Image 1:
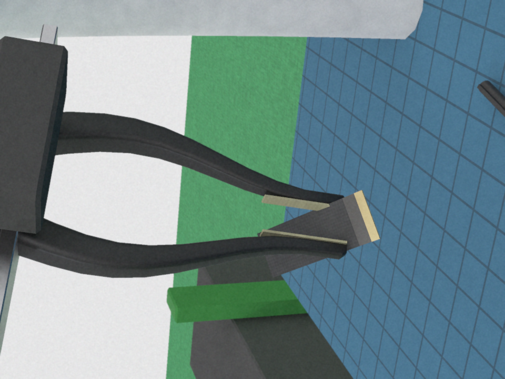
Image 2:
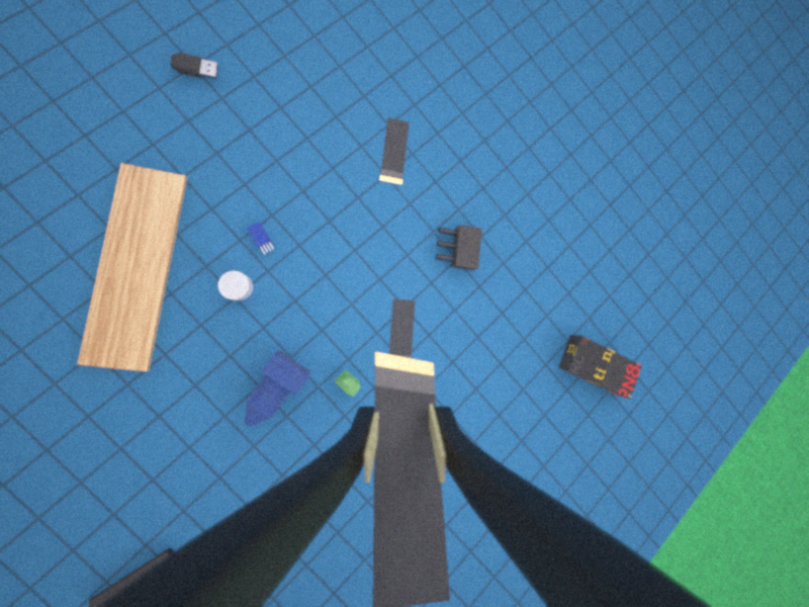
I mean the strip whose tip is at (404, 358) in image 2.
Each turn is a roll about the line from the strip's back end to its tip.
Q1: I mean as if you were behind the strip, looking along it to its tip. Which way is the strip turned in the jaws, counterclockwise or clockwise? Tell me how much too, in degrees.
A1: Clockwise, 30°

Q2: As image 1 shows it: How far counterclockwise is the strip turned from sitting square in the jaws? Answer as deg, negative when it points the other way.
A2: 30

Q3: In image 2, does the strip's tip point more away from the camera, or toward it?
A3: Away
